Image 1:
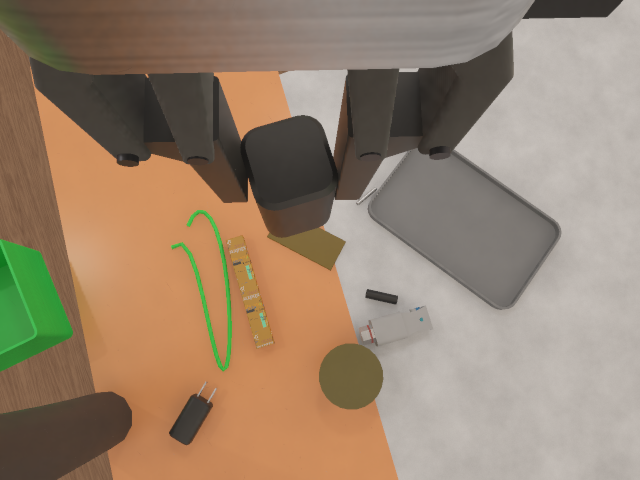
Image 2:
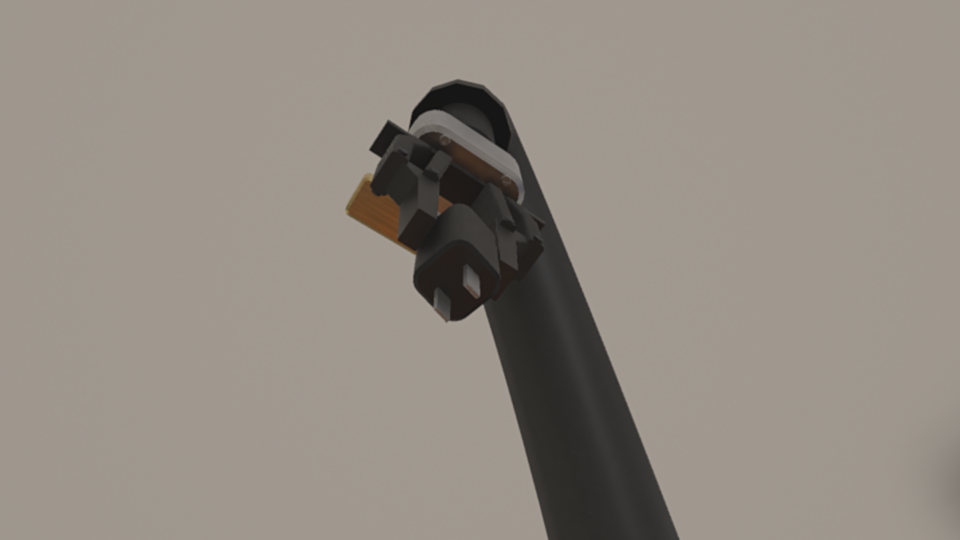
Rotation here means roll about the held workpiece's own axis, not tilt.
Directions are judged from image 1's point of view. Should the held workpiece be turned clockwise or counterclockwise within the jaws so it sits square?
Clockwise
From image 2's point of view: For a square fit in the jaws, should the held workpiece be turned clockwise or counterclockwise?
Counterclockwise
